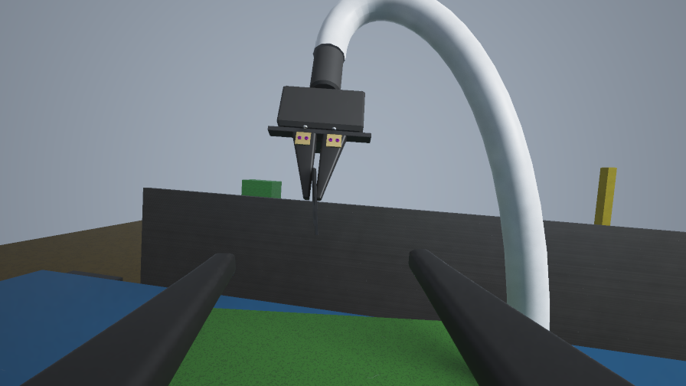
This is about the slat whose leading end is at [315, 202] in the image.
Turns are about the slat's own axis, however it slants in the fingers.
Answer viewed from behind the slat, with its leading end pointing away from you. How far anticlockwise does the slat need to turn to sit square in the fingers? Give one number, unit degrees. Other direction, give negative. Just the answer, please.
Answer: 5
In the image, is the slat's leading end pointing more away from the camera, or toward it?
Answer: toward
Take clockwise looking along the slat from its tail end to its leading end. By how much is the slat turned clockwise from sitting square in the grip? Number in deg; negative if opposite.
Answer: 5
